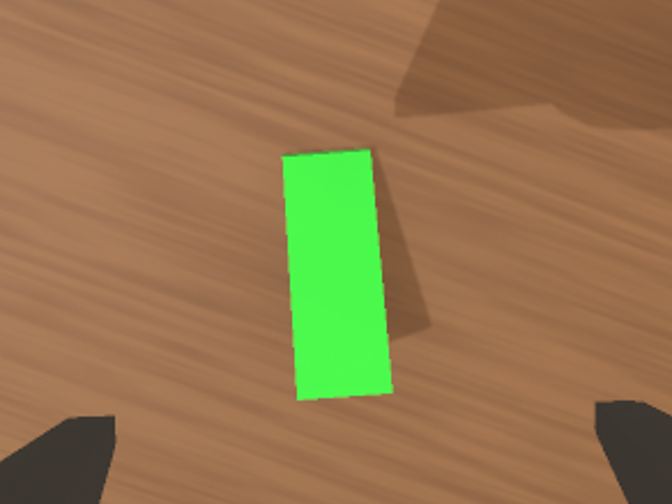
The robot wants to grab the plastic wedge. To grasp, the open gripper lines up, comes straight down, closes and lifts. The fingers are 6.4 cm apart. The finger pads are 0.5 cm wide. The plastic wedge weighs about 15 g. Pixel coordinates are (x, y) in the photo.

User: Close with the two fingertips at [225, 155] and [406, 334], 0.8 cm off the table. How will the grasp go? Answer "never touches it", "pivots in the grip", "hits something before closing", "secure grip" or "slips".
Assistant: slips
